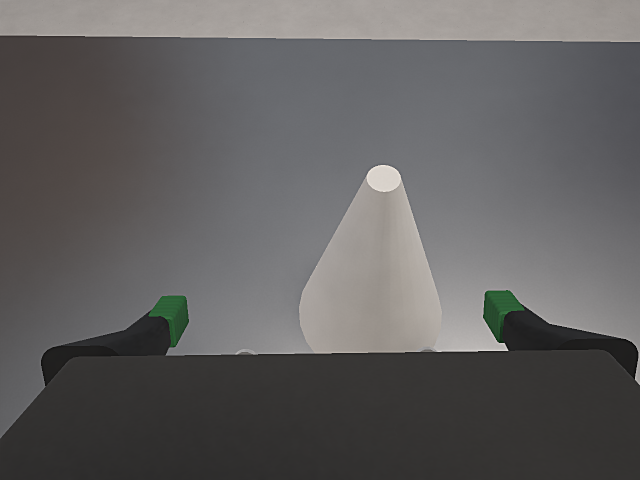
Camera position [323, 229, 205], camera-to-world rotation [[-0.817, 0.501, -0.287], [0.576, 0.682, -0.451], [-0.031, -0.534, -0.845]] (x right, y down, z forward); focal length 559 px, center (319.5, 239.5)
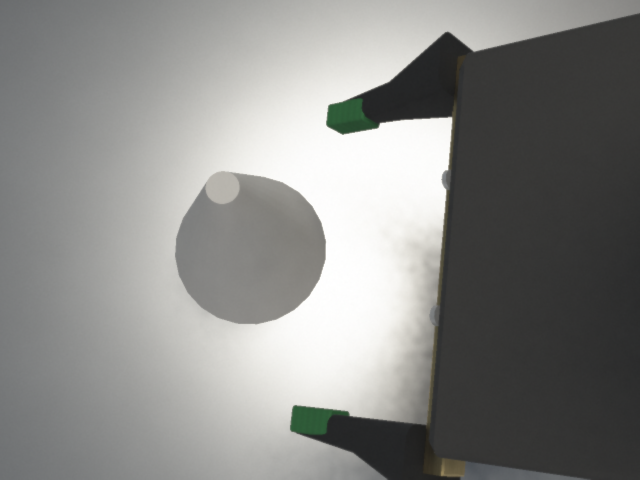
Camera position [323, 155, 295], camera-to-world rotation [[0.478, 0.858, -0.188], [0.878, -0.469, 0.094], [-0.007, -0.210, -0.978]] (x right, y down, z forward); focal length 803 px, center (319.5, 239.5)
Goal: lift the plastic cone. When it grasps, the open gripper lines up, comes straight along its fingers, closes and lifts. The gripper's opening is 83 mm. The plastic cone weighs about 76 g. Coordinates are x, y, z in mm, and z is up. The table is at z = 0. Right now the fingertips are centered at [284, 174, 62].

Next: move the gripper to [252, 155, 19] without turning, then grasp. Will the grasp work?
Yes.

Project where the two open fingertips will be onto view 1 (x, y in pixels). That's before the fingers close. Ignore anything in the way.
[267, 275] and [487, 272]
